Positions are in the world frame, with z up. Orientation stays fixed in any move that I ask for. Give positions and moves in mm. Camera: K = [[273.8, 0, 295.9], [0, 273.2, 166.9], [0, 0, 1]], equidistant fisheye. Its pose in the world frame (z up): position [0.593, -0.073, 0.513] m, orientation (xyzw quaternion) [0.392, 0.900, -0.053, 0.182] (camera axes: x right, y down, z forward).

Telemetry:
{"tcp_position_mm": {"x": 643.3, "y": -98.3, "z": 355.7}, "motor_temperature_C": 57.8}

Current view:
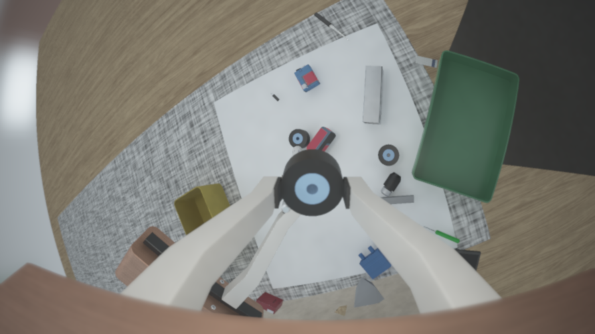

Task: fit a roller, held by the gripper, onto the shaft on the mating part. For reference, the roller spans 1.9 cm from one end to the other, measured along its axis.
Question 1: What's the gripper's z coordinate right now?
355.7

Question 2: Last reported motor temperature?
57.8 C
